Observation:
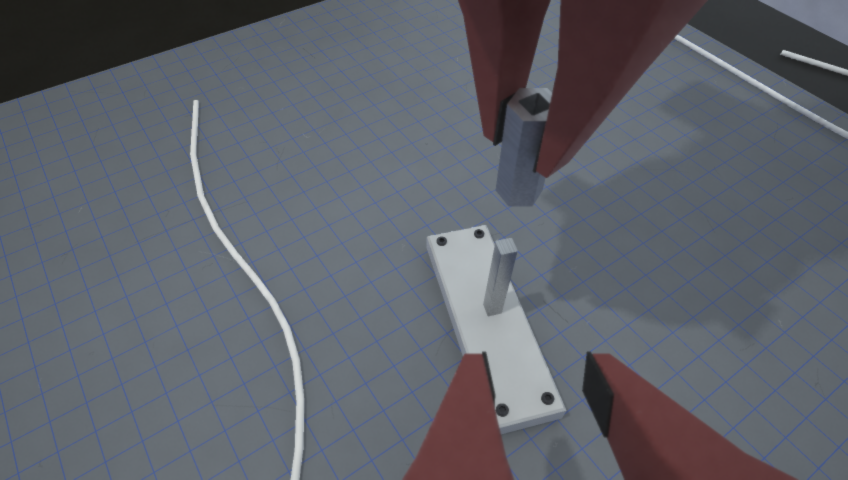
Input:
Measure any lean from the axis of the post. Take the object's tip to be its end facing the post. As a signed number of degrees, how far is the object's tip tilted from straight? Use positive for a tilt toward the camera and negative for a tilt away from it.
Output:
-3.8°
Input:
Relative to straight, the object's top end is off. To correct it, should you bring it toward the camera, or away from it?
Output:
away
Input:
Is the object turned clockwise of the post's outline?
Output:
No.
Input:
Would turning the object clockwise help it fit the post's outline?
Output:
Yes.
